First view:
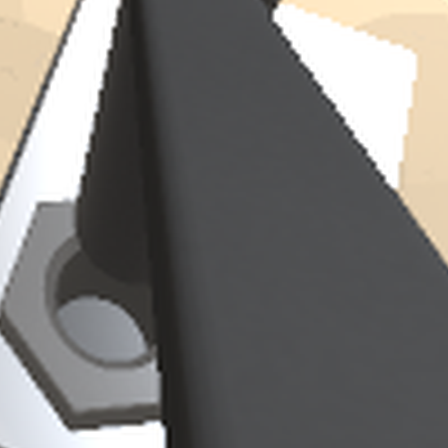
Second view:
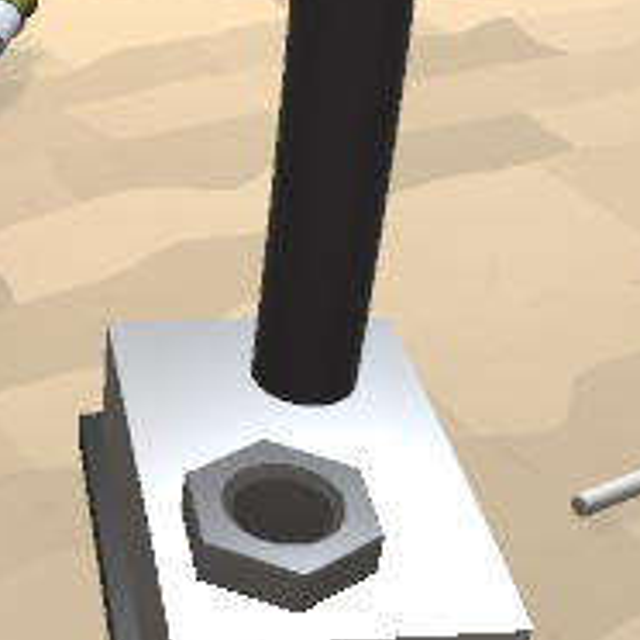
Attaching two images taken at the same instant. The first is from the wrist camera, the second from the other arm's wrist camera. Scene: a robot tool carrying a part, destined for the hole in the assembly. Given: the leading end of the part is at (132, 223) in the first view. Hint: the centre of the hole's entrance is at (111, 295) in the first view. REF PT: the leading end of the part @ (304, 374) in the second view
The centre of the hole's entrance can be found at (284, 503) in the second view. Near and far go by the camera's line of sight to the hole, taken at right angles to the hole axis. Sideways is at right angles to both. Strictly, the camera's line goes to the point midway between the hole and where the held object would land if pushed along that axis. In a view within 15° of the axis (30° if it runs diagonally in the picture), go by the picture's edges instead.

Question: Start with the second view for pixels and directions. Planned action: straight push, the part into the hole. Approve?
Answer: Yes. It's lined up and straight, so guide it straight in.
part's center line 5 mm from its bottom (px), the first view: (136, 208)
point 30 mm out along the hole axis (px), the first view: (136, 211)
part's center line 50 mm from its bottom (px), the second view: (343, 75)
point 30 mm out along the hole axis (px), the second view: (307, 352)
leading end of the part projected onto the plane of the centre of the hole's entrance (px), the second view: (284, 503)
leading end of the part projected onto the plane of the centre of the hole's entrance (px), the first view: (111, 295)
